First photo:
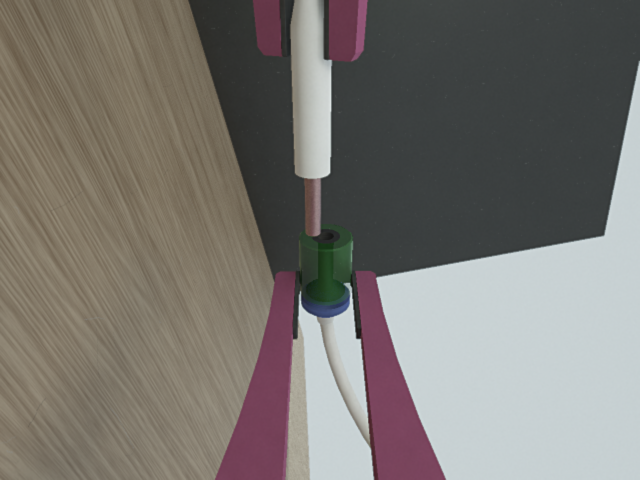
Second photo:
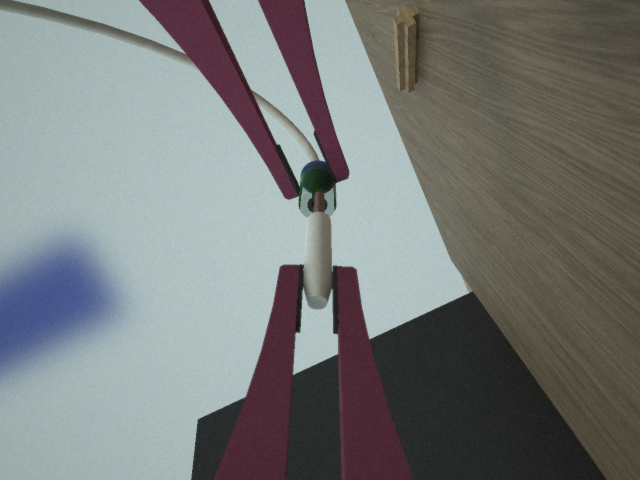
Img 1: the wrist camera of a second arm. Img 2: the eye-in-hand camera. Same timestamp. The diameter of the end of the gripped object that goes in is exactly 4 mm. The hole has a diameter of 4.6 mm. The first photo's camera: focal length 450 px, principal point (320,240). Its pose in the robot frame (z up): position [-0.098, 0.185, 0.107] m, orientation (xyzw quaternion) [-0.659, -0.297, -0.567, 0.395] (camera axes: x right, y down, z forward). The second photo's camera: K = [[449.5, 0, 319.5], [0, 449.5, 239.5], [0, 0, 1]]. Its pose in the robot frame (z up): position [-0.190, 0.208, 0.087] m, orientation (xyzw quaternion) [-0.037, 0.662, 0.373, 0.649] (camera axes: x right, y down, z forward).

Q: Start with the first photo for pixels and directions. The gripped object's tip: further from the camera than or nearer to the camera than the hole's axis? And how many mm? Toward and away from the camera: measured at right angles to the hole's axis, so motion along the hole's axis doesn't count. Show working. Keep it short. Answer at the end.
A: The first photo: leading end at (313,234), hole at (325,236)
The second photo: leading end at (319,195), hole at (317,205)
Let g be the gap along the axis, d the offset away from the first photo's camera, and s the offset to the right in the first photo
s ≈ -3.5 mm
In the first photo it looks 0.5 mm out along the axis: 0.86 g + 0.51 d + 0.01 s = 0.5
In the second photo it looks -3.8 mm out along the axis: 0.54 g + 0.77 d + 0.34 s = -3.8
Solving: g = 4.5 mm, d = -6.5 mm
=> 6.5 mm nearer
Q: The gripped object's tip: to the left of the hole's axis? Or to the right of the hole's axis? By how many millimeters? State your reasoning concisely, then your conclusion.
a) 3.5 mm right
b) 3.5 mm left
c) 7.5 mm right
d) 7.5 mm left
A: Leading end at (313,234), hole at (325,236)
Gap along the axis ≈ 4.3 mm
Pushed straight in, it lands at (313,248)
Its miss has a component of 12.5 px to the left
Scale that way ≈ 3.58 px/mm
Offset = 12.5 / 3.58 = 3.5 mm
=> b
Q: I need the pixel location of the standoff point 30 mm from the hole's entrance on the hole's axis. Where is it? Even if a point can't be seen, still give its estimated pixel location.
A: (326,133)
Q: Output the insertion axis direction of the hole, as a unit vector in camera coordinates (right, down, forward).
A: [0.00, 0.86, 0.51]
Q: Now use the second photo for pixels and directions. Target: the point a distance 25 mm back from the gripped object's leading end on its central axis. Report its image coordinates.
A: (318,233)
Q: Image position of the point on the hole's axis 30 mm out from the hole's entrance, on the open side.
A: (316,251)
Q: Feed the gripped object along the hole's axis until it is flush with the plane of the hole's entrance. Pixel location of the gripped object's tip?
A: (319,189)
